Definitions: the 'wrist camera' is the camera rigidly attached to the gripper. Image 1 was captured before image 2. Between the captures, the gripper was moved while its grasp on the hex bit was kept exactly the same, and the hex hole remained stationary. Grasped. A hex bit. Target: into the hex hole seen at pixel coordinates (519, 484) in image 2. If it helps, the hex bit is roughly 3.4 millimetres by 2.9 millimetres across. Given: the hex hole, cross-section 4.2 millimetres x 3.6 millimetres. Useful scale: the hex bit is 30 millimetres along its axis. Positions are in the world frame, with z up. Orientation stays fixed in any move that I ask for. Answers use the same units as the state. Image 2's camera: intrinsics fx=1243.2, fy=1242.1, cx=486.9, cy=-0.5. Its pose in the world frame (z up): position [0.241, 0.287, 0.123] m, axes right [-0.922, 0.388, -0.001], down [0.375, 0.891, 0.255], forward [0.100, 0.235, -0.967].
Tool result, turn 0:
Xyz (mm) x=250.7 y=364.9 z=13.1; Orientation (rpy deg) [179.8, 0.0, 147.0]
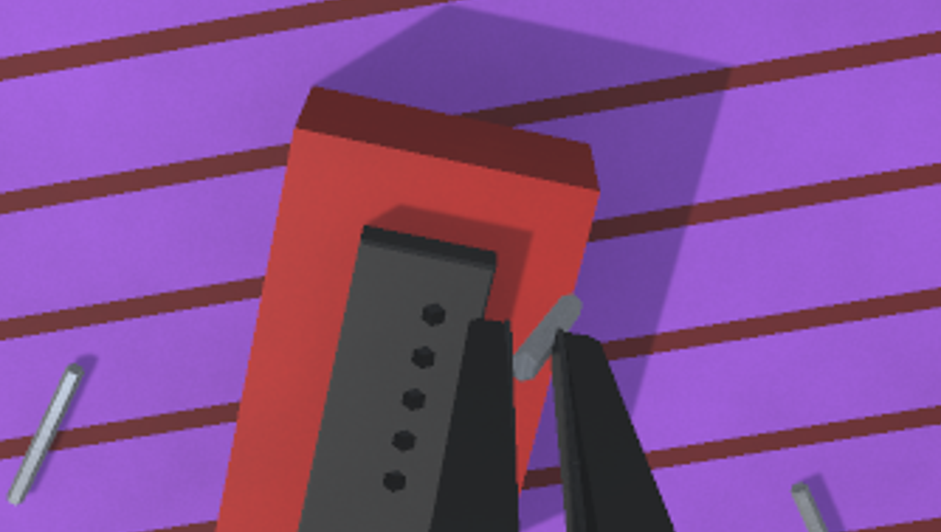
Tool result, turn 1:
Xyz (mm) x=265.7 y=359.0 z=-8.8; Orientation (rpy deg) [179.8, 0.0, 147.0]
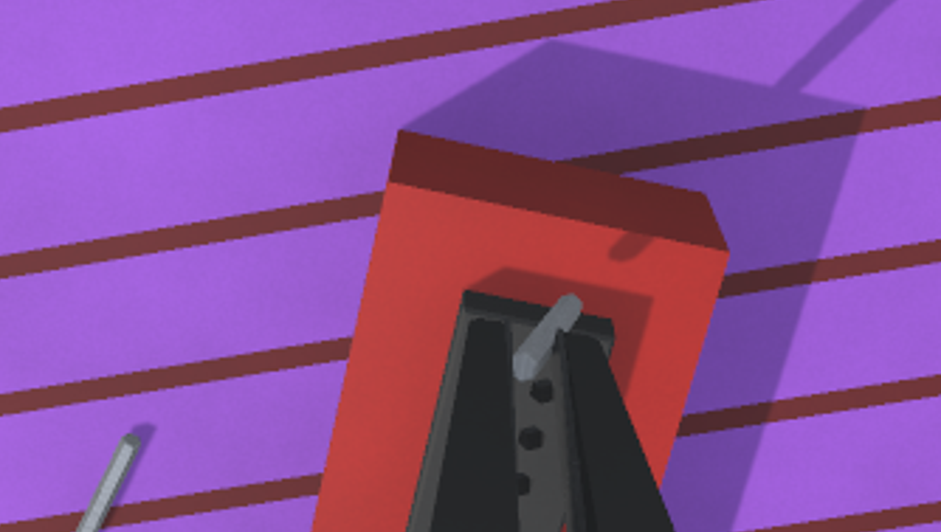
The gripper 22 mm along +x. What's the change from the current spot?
x=22.0 y=0.0 z=0.0

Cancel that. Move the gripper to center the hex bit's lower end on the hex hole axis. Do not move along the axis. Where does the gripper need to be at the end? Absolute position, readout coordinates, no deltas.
x=283.0 y=382.5 z=-8.8

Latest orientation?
[179.8, 0.0, 147.0]
